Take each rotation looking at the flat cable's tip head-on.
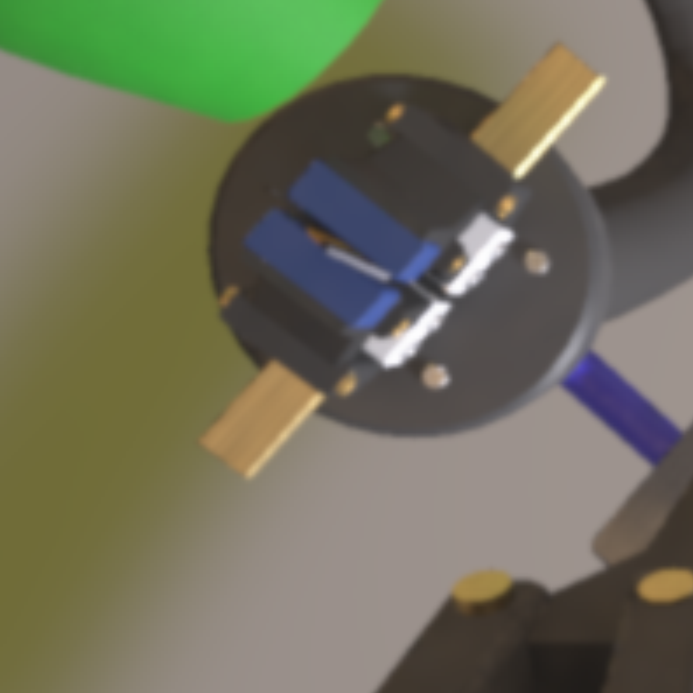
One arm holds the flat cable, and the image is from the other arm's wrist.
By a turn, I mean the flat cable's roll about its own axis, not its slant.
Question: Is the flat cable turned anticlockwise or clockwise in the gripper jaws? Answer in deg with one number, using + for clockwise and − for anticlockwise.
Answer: -9
